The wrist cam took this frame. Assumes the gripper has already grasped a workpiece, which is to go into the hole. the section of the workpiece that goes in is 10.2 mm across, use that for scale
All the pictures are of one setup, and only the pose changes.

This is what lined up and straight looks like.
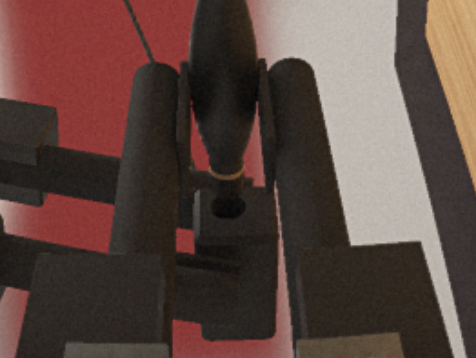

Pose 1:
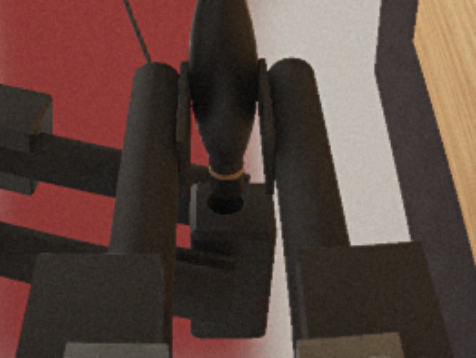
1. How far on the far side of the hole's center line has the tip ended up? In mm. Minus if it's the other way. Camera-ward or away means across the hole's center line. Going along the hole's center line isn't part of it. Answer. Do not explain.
+1.7

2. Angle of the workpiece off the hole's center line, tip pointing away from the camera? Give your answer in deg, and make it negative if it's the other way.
0

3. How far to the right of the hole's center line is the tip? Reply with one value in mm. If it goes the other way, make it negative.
+0.5

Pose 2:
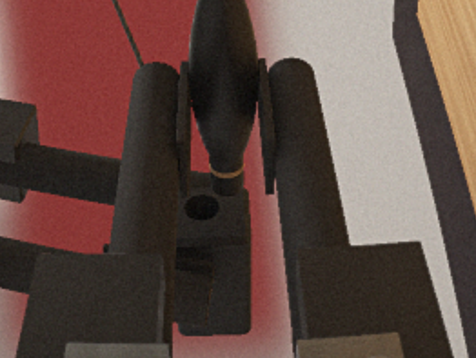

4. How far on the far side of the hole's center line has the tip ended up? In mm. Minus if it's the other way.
-0.4

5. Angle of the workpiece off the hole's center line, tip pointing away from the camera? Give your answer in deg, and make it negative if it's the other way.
0

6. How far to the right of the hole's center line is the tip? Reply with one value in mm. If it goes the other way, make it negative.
+8.2
